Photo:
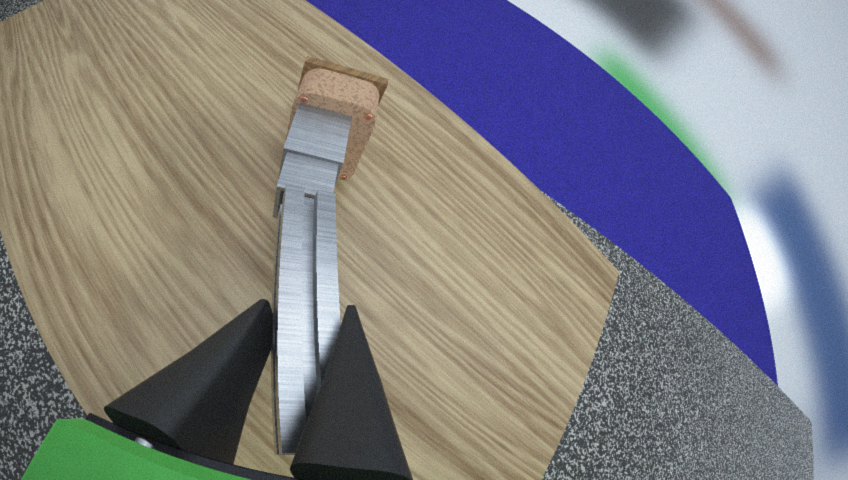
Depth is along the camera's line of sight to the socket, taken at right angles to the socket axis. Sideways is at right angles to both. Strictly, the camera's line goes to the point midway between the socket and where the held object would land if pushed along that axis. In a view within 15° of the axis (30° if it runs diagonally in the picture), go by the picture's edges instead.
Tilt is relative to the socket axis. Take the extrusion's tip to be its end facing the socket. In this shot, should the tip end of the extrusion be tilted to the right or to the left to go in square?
It should be tilted to the right.
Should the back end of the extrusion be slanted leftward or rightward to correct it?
It should be slanted leftward.
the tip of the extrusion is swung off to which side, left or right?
left
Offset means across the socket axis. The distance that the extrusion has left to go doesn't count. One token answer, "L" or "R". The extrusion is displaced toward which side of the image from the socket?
R
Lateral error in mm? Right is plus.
1.7 mm
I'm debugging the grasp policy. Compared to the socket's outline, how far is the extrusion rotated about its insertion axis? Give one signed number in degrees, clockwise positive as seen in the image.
4°
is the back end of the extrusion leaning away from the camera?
no
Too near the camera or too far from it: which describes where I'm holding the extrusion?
Too near the camera.
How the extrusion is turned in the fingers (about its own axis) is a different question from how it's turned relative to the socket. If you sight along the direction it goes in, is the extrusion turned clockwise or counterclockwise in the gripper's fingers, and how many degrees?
Clockwise, 28 degrees
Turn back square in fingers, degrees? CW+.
-28°
